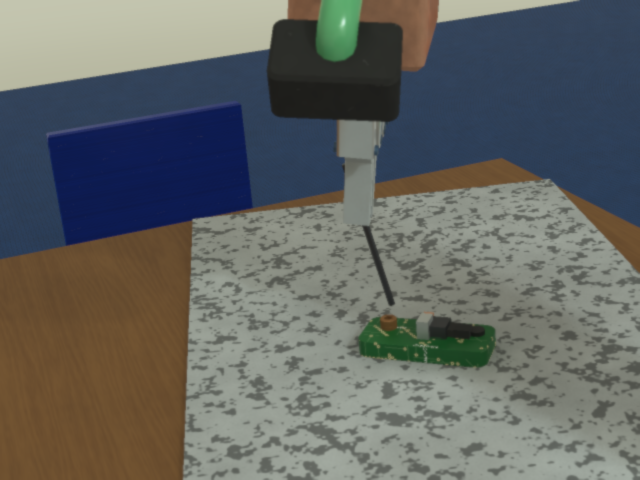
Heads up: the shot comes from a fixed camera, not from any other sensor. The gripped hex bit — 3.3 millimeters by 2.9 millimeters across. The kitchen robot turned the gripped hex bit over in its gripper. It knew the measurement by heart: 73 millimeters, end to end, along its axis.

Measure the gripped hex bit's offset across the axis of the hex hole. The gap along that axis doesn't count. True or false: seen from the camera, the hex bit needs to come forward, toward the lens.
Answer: True
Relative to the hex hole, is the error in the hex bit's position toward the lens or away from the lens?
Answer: Away from the lens
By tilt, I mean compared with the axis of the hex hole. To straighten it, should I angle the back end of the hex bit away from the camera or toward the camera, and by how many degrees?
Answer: Toward the camera, 5 degrees
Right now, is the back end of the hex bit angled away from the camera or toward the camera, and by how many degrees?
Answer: Away from the camera, 5 degrees
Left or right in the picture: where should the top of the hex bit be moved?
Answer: Right
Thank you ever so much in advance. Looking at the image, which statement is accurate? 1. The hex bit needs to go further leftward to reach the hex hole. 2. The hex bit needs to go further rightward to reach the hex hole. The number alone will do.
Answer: 1
